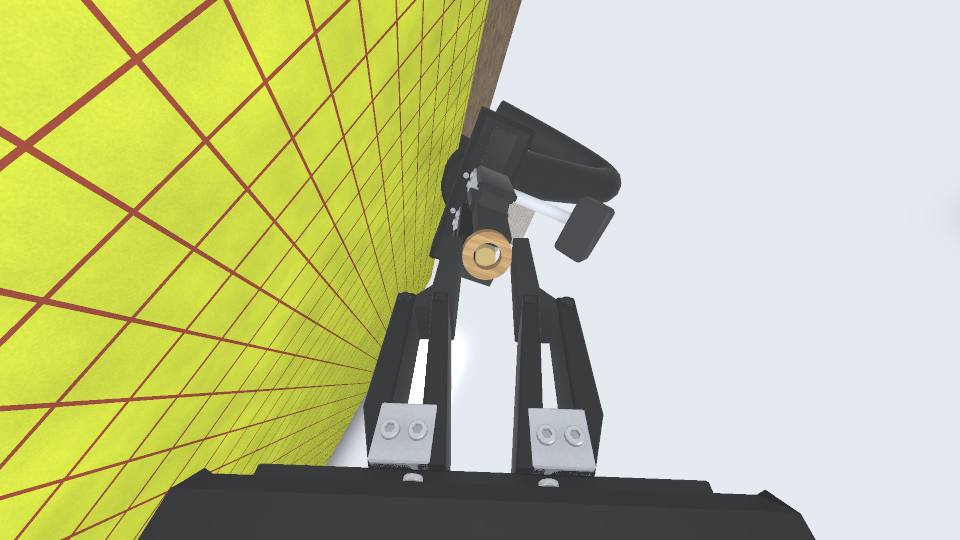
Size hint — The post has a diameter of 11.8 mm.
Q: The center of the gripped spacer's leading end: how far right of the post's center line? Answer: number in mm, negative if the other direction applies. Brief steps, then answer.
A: Leading end at (486, 252), post at (485, 257)
Gap along the axis ≈ 5.7 mm
Pushed straight on, it lands at (486, 249)
Its miss has a component of 0.6 px right
Scale that way ≈ 1.74 px/mm
Offset = 0.6 / 1.74 = 0.3 mm
=> 0.3

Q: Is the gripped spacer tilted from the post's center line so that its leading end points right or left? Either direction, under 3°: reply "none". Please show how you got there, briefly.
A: Leading end at (486, 252)
10 mm back along its center line: (488, 258)
If it were straight, that would be at (485, 258)
The difference has a component of 2.4 px right
At about 1.89 px/mm, that's 2.4 / 1.89 = 1.3 mm
Its tail end leans asin(1.3 / 10) = 7° that way, so its leading end points left
=> Left

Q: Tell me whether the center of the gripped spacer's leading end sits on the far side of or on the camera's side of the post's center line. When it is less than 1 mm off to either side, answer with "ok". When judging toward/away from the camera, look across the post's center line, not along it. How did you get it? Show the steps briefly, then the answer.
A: Leading end at (486, 252), post at (485, 257)
Gap along the axis ≈ 5.7 mm
Pushed straight on, it lands at (486, 249)
Its miss has a component of 7.7 px towards the camera
Scale that way ≈ 1.66 px/mm
Offset = 7.7 / 1.66 = 4.6 mm
=> Camera's side

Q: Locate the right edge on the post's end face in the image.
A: (495, 257)

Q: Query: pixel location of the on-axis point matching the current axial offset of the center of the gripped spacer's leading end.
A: (485, 260)

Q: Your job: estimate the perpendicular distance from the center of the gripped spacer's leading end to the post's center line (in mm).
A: 4.7
